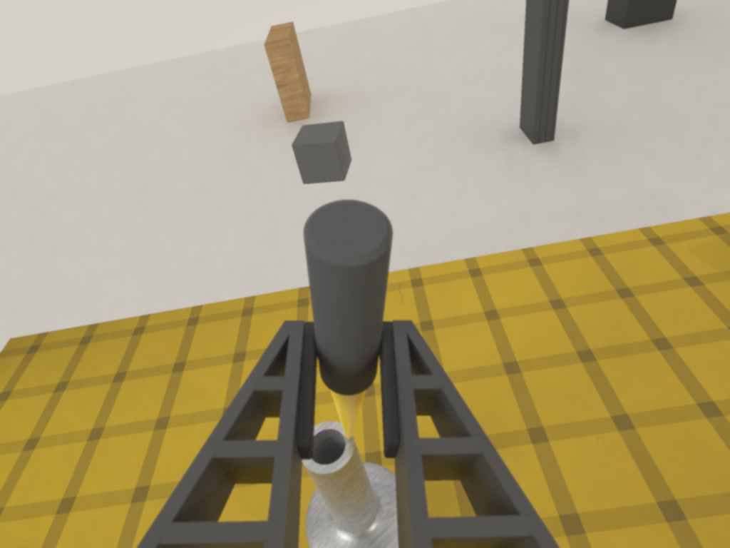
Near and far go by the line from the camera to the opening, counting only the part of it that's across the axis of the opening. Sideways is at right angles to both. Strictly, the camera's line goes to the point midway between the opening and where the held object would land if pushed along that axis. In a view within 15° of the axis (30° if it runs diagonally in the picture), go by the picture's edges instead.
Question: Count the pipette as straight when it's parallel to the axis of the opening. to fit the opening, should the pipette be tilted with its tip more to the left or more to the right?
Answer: right
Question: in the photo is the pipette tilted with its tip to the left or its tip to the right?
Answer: left
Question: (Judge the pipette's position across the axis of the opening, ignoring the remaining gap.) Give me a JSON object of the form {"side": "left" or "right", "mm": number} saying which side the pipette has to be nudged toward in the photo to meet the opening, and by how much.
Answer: {"side": "left", "mm": 7.8}
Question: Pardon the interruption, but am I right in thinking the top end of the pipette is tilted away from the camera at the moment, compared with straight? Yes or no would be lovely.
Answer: No
